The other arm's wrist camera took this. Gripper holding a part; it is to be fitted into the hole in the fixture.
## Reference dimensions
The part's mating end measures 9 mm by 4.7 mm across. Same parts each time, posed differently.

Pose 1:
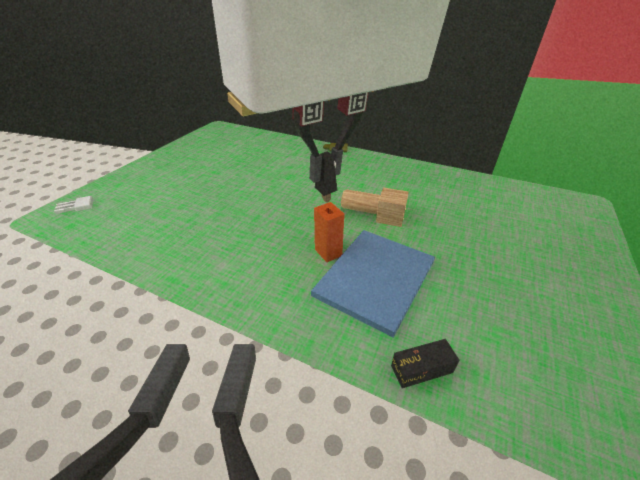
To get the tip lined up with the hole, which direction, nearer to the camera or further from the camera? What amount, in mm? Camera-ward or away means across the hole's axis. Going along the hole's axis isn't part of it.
Further, 9 mm

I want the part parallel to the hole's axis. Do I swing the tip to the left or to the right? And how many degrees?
Left, 0.3 degrees

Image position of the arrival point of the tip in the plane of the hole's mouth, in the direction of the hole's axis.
[325, 216]

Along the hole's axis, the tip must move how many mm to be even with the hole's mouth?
17 mm

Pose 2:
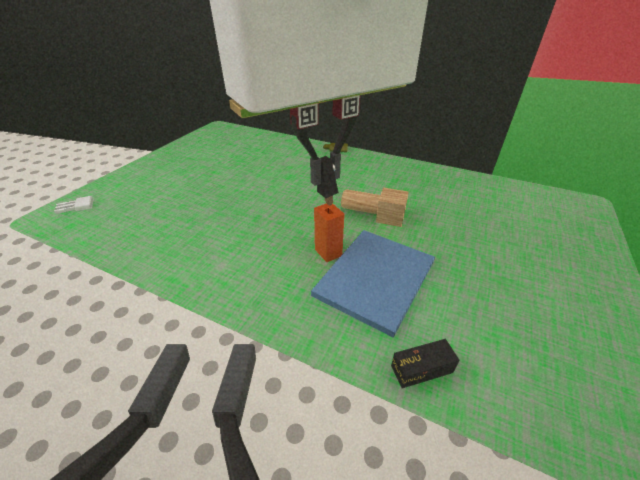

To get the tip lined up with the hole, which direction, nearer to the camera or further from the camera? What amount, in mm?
0 mm

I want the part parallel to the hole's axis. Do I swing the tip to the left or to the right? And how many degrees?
Left, 5.5 degrees

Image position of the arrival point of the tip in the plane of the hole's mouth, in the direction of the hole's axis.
[328, 210]

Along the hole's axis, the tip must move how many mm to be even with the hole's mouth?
7 mm

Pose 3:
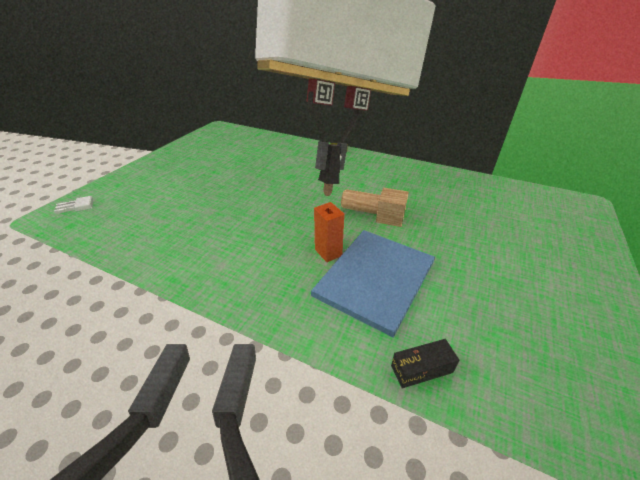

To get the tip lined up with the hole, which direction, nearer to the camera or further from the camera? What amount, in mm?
Nearer, 7 mm

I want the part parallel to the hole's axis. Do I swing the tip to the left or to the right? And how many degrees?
Right, 7.2 degrees

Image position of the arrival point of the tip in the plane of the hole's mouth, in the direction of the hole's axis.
[326, 206]

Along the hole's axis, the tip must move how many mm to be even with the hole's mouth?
12 mm

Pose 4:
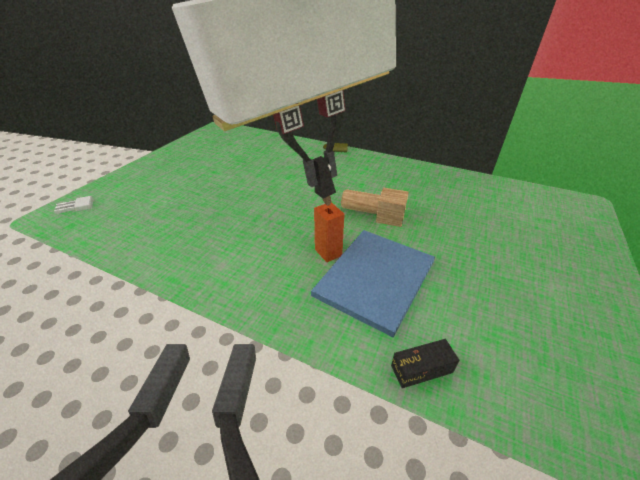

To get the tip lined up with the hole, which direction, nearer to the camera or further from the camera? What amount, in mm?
Further, 1 mm

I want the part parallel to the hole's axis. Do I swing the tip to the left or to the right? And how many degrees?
Left, 9.0 degrees

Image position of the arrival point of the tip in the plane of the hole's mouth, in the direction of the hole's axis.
[327, 211]

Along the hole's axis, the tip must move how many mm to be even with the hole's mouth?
8 mm

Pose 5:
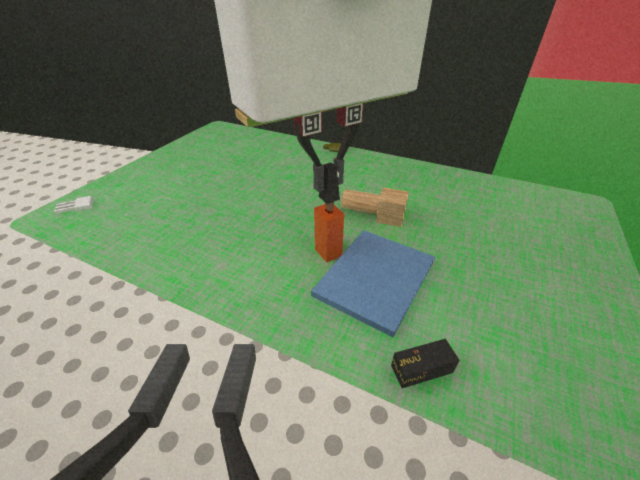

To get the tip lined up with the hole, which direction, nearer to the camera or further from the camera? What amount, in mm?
0 mm

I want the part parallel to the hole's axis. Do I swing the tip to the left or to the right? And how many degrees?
0.0 degrees

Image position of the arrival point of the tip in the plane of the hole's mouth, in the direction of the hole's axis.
[329, 211]

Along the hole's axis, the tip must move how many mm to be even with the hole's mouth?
1 mm

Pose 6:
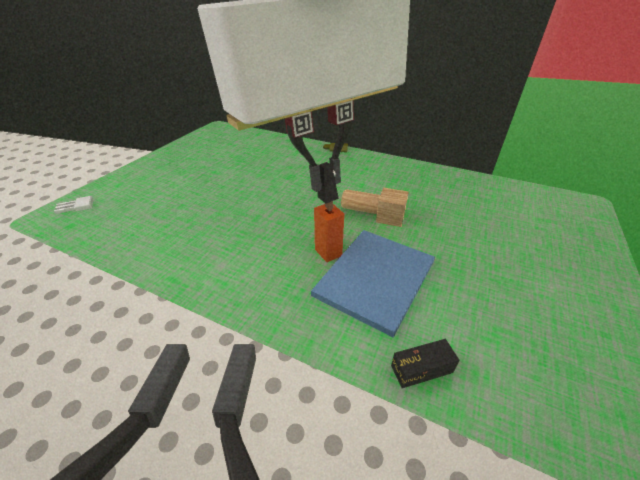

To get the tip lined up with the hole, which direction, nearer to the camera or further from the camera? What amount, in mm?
Nearer, 1 mm

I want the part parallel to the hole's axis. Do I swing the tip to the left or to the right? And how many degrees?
Left, 4.8 degrees

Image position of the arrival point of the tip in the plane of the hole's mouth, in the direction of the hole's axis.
[329, 210]

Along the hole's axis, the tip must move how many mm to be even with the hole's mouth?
0 mm

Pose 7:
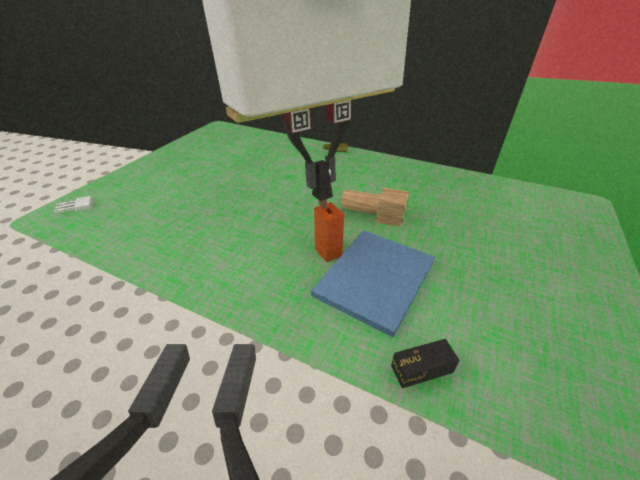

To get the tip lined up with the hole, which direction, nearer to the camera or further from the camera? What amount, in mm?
Nearer, 5 mm

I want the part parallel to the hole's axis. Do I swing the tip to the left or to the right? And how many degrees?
Left, 2.0 degrees

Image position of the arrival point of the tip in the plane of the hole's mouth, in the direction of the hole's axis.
[322, 208]

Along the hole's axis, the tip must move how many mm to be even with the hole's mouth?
0 mm

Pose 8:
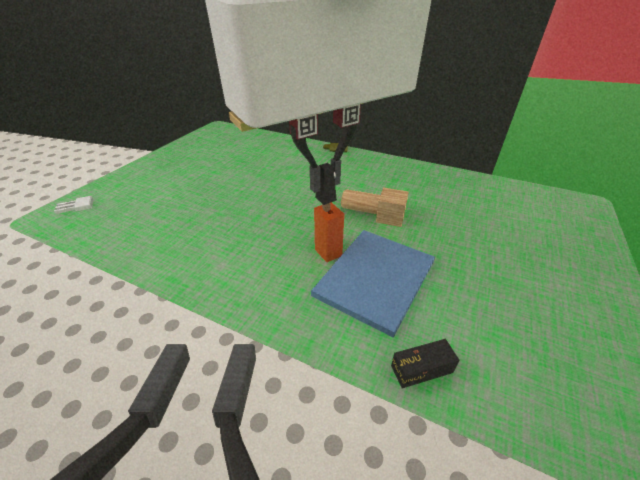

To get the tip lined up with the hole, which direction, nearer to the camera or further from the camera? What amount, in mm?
Further, 3 mm

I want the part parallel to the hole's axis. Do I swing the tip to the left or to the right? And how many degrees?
0.0 degrees

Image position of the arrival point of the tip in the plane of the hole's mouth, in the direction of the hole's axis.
[325, 212]

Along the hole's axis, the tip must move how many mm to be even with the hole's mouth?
3 mm
